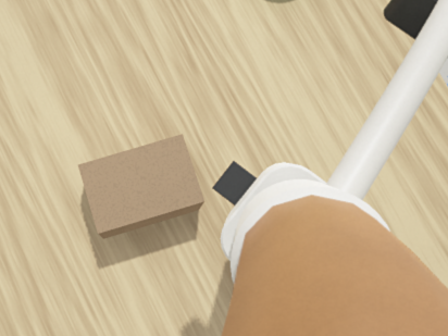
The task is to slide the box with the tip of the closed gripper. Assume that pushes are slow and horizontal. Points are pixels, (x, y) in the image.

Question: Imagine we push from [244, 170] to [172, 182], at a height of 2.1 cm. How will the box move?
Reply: It slides along with almost no turn.
